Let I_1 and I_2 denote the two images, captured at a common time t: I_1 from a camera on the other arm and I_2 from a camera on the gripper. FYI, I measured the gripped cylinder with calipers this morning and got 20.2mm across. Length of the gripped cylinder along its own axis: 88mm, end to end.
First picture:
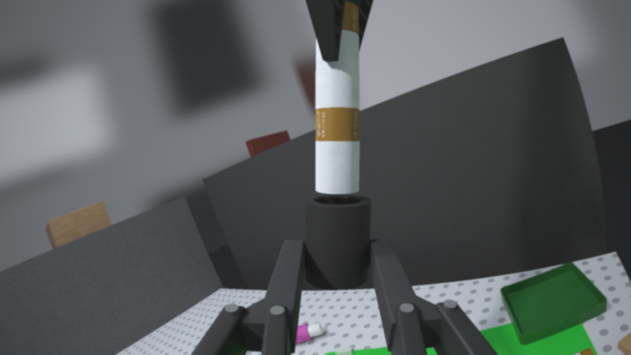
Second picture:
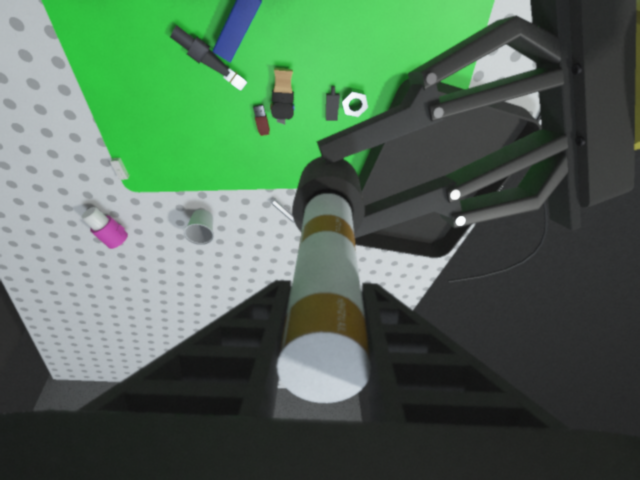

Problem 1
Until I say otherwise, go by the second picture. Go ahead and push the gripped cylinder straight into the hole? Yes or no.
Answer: Yes. It's lined up and straight, so push it straight in.

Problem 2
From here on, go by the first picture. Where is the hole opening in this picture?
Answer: [337, 199]

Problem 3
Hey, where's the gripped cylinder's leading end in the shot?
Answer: [337, 190]

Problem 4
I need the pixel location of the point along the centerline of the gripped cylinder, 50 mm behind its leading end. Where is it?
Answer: [337, 83]

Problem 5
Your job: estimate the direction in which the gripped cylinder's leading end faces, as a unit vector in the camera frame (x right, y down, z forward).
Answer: [0.00, 0.99, 0.12]

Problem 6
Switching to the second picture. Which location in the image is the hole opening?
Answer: [328, 211]

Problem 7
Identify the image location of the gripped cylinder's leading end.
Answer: [328, 216]

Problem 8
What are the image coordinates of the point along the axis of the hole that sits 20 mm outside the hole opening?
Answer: [327, 230]

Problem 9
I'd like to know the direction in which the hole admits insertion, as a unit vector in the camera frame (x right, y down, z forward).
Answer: [0.02, -0.43, 0.90]

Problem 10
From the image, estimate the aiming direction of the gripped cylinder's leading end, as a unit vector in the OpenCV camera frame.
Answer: [0.02, -0.43, 0.90]

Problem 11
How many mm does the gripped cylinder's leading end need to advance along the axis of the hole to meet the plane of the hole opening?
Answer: 4.6 mm

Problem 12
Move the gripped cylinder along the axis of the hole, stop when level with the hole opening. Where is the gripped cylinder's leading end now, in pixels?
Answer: [328, 212]

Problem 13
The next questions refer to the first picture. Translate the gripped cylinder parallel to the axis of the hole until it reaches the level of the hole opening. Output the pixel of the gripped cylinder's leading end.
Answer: [337, 199]
